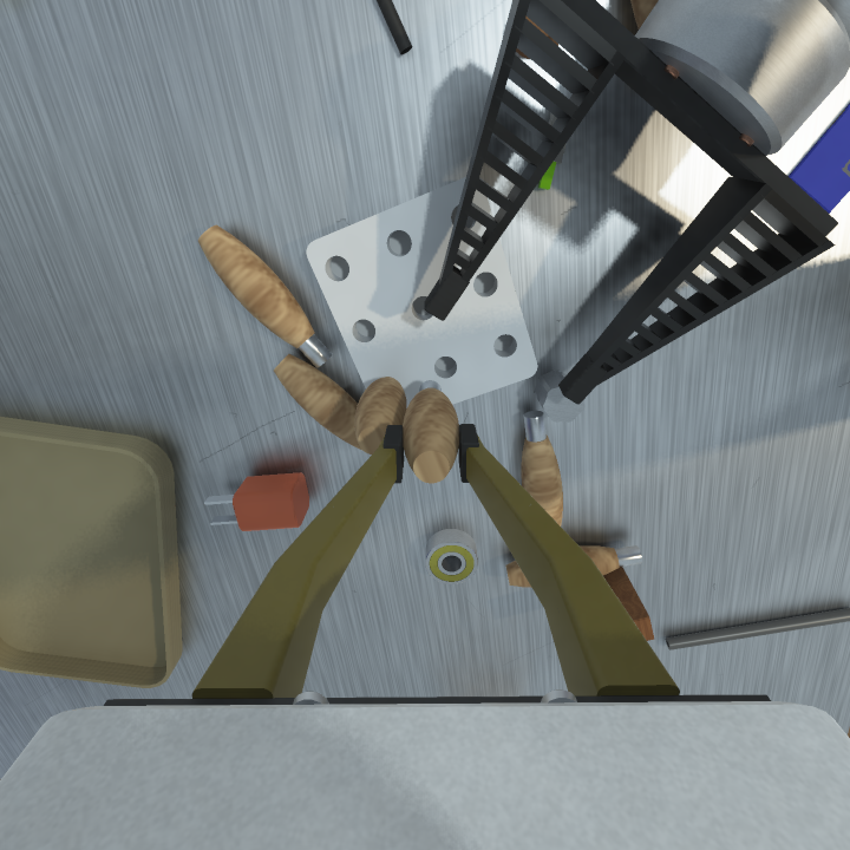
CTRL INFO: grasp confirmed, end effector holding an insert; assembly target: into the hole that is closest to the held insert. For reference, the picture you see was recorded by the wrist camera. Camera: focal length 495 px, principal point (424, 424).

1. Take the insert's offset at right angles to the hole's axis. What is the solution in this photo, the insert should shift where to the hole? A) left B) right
B
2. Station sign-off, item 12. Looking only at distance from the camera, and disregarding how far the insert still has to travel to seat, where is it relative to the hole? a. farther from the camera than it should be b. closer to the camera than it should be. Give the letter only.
a
